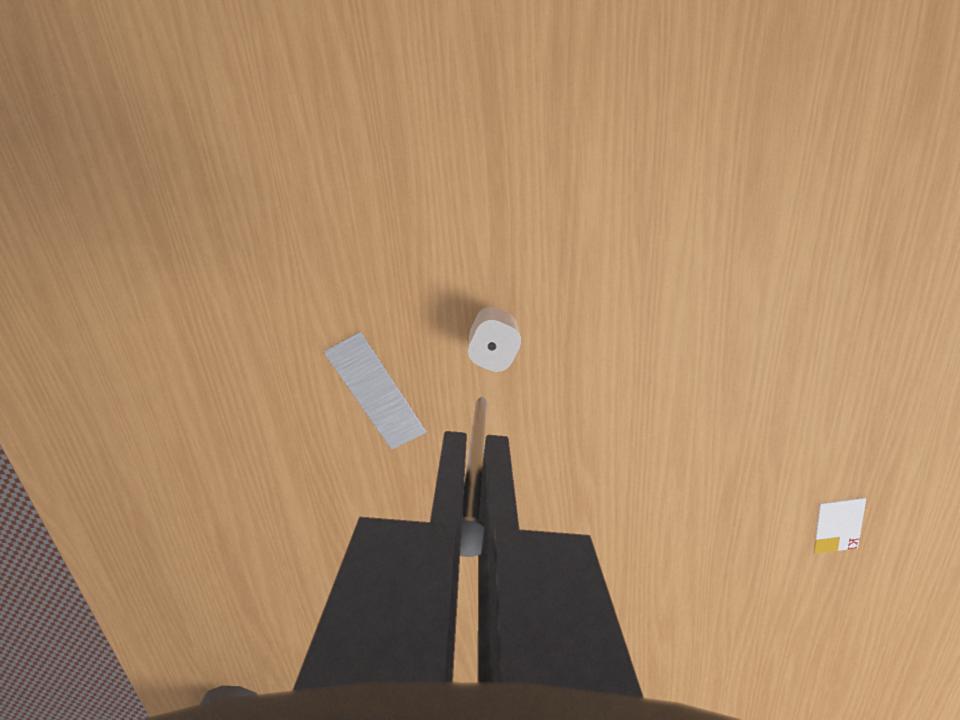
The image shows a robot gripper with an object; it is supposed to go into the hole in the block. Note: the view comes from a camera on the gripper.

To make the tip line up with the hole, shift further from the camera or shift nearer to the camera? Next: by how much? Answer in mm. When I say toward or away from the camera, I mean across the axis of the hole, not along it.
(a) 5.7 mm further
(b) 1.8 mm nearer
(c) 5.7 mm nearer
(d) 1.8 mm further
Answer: a

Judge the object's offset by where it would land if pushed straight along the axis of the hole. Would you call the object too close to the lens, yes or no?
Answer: Yes

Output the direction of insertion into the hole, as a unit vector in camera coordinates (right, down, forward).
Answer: [0.00, -0.34, 0.94]

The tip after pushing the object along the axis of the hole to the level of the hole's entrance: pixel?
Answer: (481, 335)

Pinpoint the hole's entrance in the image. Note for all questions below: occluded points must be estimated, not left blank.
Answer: (491, 346)

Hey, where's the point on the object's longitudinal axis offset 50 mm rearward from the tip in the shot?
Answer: (472, 485)

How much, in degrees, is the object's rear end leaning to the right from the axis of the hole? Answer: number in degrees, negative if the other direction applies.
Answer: -3

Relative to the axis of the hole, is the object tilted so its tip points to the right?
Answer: Yes

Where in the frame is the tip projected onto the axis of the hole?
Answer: (497, 411)

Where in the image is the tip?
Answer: (482, 396)

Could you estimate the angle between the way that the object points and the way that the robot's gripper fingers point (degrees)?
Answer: 3 degrees

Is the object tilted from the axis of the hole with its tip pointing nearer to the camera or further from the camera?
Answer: Further

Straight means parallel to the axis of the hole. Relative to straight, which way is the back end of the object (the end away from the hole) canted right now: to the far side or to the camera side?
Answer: Camera side

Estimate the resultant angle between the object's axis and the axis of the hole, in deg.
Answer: 3 degrees
